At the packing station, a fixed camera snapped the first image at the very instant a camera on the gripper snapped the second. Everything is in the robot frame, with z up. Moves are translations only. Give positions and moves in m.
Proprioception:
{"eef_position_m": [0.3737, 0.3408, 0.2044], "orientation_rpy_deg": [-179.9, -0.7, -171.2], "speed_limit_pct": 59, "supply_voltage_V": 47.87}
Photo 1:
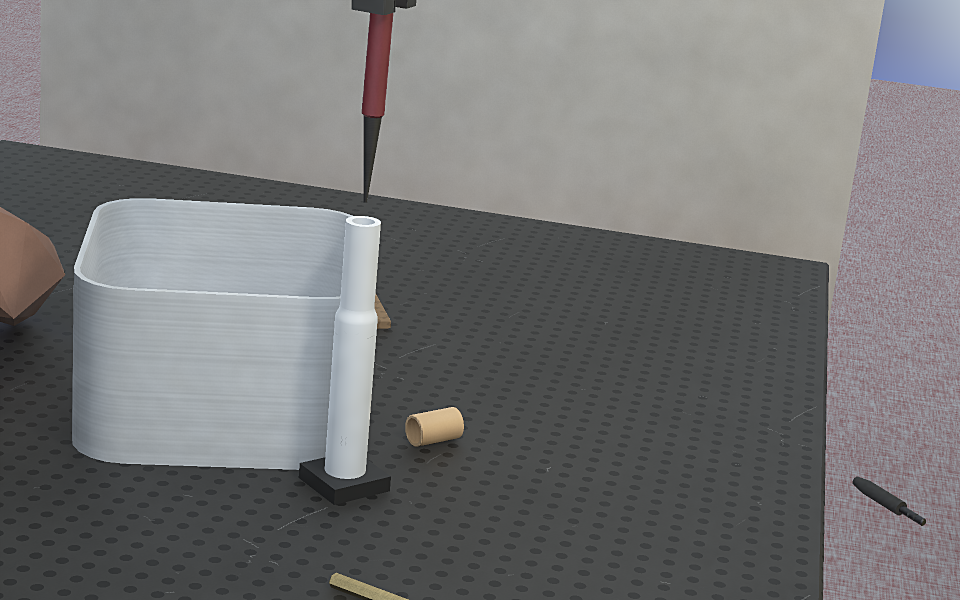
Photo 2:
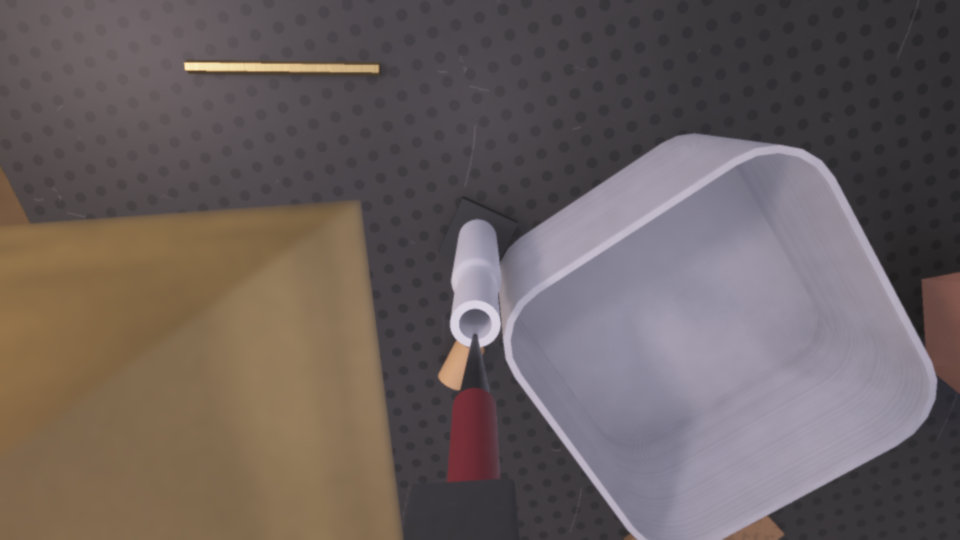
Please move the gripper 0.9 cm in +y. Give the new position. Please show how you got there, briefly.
Now at [0.3737, 0.3408, 0.2044]
Move by [0.0000, 0.0090, 0.0000]
x: 0.3737 + 0.0000 = 0.3737
y: 0.3408 + 0.0090 = 0.3498
z: 0.2044 + 0.0000 = 0.2044
=> [0.3737, 0.3498, 0.2044]
